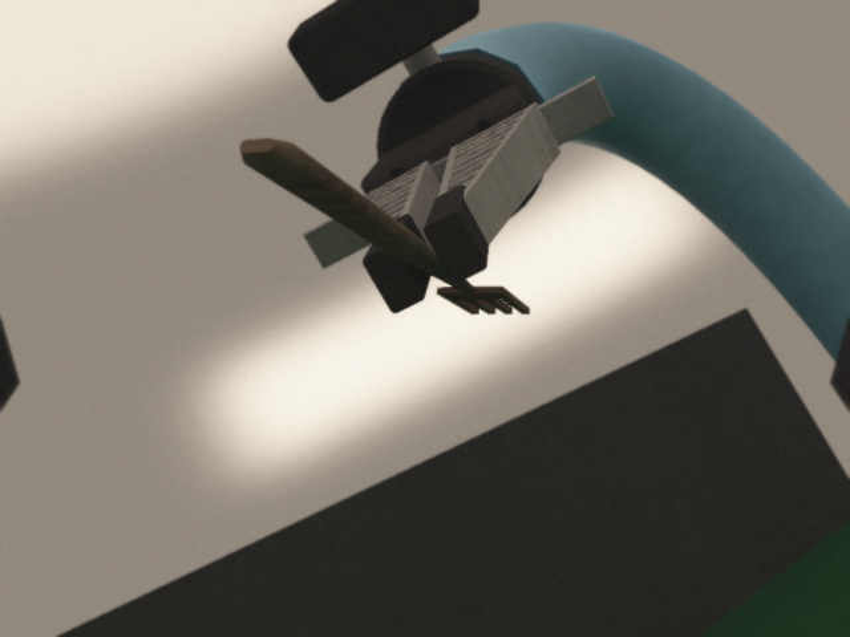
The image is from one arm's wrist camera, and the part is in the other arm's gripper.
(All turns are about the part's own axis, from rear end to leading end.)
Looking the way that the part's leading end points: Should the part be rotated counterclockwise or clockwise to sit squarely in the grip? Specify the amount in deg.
Clockwise, 24.8°
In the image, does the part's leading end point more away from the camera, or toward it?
Toward
